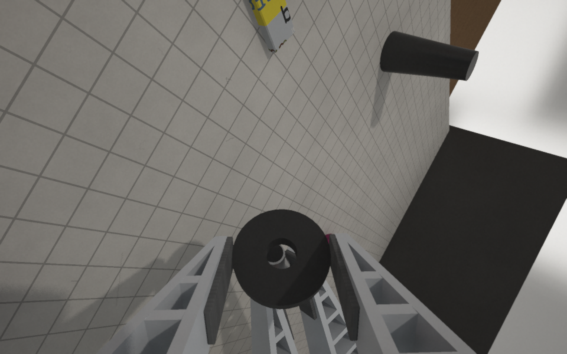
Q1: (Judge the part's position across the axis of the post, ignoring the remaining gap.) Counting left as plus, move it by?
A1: 3.0 mm

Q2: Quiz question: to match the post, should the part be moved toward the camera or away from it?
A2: Away from it

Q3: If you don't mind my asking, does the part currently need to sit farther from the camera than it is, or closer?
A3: farther

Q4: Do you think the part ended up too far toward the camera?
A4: Yes
